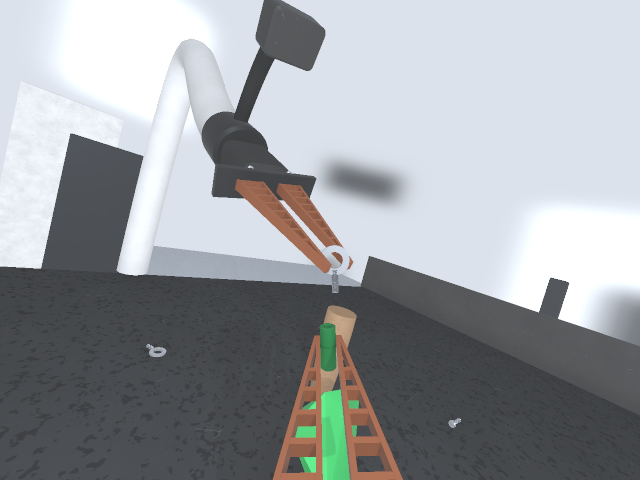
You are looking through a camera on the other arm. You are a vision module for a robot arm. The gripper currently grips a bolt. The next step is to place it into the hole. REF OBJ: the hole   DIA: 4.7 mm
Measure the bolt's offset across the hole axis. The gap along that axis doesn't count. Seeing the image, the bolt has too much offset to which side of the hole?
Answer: The right
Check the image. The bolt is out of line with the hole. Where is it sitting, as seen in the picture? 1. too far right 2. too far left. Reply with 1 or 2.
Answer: 1
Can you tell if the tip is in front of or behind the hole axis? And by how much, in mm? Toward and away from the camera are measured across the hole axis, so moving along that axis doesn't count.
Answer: Behind, 5 mm
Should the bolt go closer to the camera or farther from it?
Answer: Closer
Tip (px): (335, 292)
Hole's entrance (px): (327, 325)
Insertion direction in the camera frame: [0.02, 1.00, 0.04]
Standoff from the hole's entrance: 17 mm
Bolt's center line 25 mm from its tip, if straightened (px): (334, 248)
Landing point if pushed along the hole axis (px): (335, 322)
